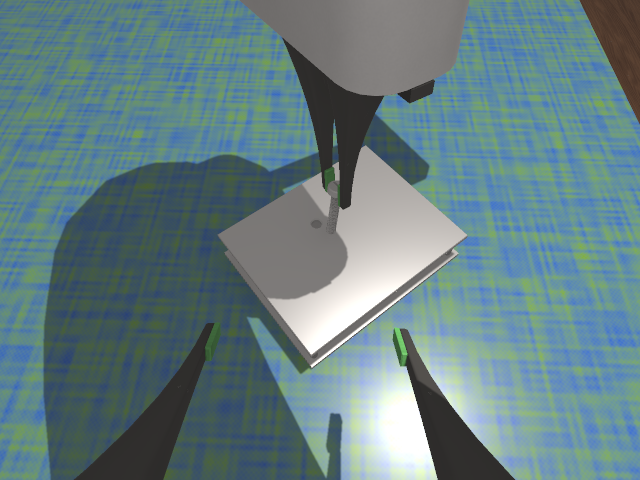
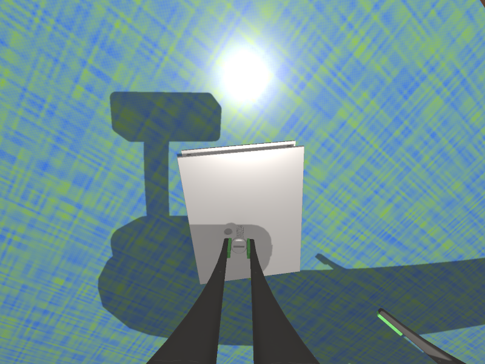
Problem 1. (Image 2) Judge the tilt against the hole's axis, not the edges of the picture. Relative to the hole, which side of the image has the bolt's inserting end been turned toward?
Right
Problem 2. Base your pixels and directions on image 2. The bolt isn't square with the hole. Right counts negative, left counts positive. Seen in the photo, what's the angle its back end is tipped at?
5°
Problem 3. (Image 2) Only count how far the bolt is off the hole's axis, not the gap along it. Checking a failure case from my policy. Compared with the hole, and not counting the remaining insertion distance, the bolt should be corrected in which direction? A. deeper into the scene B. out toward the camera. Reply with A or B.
A
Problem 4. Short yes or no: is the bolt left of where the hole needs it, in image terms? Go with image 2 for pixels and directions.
No
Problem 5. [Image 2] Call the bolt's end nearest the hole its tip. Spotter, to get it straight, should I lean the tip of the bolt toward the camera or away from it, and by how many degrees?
Toward the camera, 12°
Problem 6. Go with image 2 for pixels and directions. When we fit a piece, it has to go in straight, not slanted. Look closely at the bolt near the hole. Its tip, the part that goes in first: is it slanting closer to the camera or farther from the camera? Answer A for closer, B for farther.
B
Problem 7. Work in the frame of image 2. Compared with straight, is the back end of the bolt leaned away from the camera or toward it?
Toward the camera
